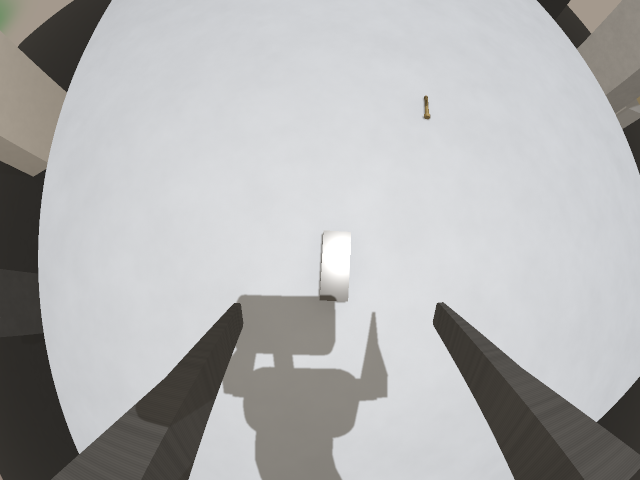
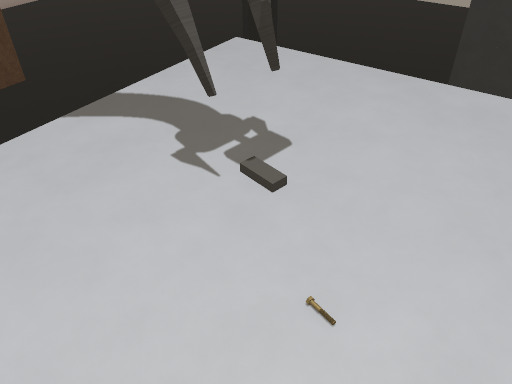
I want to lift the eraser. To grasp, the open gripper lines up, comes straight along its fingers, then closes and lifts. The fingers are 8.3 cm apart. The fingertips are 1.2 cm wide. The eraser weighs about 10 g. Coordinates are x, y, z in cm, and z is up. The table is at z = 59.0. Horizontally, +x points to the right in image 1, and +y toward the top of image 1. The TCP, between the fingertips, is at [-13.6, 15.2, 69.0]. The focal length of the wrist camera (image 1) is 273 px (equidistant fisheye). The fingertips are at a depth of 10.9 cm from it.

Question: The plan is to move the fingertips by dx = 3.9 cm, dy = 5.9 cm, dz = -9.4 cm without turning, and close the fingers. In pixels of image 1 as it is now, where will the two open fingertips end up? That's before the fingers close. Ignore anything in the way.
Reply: [326, 224] and [427, 226]

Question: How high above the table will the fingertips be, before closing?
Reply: 0.6 cm

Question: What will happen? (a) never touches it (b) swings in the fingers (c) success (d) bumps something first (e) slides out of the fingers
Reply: d
